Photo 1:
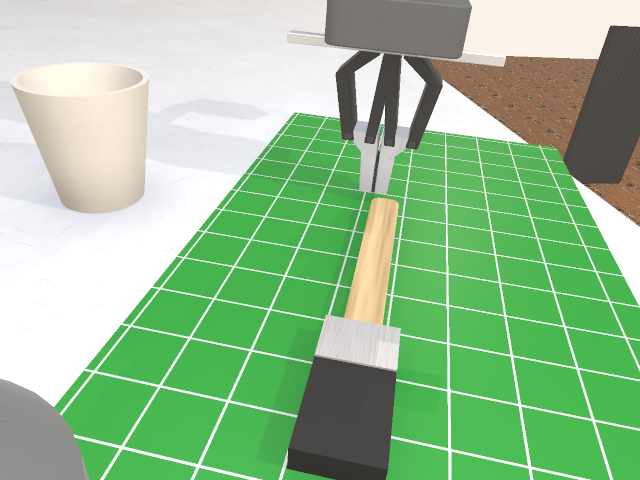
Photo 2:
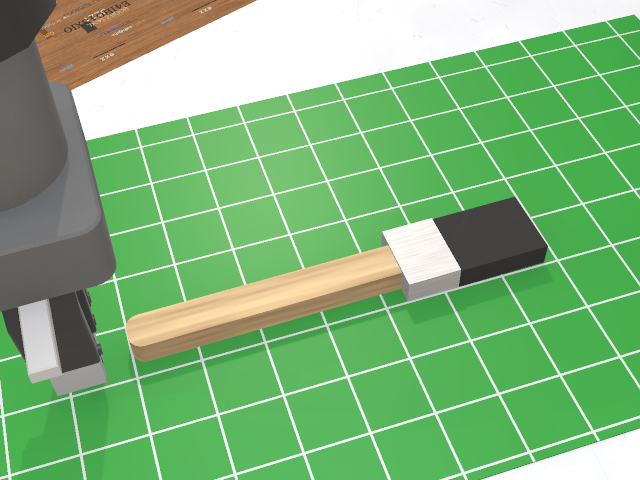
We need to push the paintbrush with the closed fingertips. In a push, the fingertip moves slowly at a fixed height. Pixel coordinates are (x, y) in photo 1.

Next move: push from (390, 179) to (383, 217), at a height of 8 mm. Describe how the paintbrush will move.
It slides along with almost no turn.
